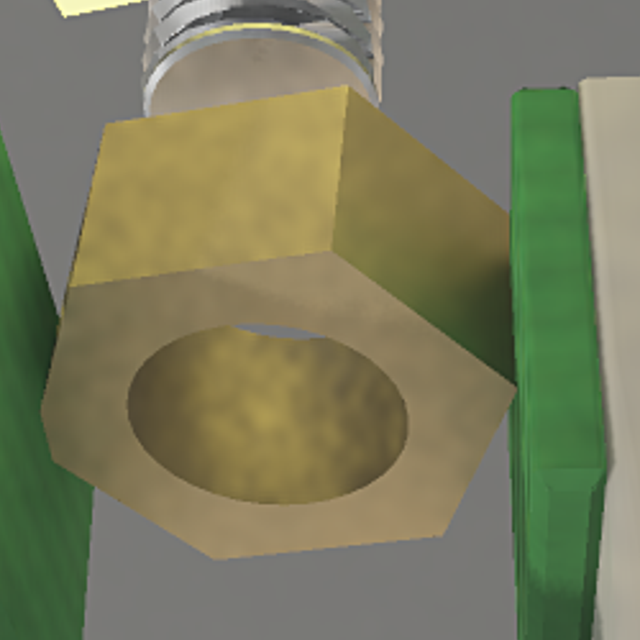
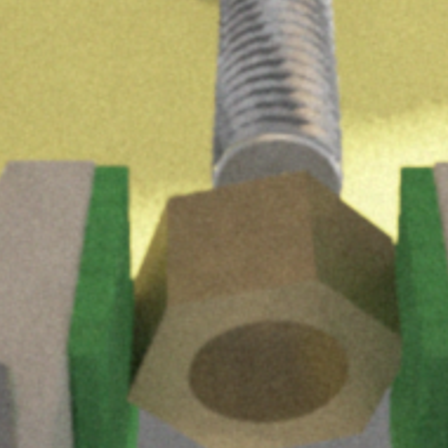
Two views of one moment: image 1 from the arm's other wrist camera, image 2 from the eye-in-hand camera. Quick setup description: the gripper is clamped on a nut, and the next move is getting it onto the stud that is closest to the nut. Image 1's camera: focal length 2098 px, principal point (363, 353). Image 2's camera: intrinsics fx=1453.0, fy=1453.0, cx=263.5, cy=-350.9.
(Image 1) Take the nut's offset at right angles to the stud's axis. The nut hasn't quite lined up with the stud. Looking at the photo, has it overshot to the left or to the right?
It has overshot to the right.
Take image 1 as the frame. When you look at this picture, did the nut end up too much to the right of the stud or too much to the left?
right
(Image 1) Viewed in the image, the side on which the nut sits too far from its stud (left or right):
Right
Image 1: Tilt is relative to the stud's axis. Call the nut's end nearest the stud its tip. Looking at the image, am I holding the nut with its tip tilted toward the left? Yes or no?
No
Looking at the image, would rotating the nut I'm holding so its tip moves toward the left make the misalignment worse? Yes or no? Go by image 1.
No
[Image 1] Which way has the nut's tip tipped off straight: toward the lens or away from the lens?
Away from the lens, by 6°.
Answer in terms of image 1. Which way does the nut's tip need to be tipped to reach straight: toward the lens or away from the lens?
Toward the lens, by 6°.
